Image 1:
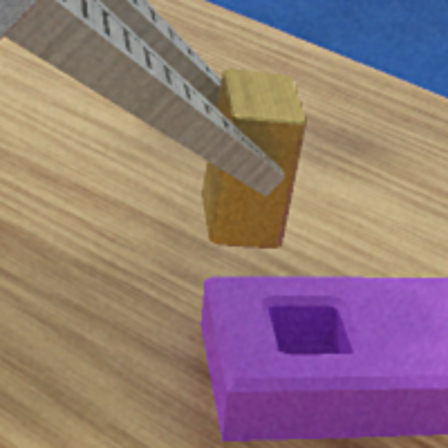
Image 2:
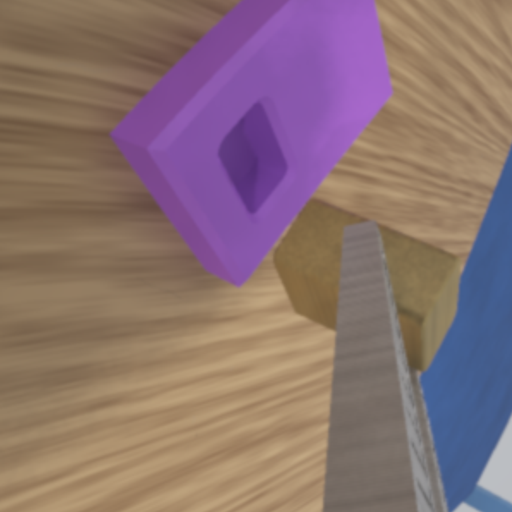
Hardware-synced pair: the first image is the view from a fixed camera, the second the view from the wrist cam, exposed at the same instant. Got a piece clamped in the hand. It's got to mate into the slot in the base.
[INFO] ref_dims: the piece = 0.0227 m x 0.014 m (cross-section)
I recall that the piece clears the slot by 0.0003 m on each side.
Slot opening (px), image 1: (310, 323)
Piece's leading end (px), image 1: (241, 219)
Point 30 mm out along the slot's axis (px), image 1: (325, 188)
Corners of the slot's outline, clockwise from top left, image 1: (267, 298), (337, 298), (356, 350), (281, 350)
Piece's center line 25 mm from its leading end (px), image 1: (262, 105)
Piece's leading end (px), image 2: (303, 258)
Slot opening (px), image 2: (261, 162)
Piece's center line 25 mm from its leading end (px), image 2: (429, 313)
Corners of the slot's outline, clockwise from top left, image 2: (265, 99), (295, 172), (257, 220), (220, 150)
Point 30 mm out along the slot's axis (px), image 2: (385, 211)
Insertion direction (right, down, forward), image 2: [-0.82, -0.43, 0.37]
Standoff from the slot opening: 22.4 mm
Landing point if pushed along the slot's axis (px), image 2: (213, 216)
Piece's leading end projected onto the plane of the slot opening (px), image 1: (231, 321)
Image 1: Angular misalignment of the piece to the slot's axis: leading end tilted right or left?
Left
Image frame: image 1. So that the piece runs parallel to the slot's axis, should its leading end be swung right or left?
Right
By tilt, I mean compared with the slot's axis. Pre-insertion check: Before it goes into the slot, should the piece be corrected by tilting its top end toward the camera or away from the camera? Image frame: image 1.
Its top end should be tilted 4° away from the camera.
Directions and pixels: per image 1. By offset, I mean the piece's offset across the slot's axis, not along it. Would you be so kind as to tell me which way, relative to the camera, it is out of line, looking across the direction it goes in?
Toward the camera
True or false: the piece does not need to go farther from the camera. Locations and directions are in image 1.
False
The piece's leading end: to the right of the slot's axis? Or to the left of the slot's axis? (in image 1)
Left
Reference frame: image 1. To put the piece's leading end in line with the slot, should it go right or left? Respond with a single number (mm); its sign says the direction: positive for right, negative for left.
15.7
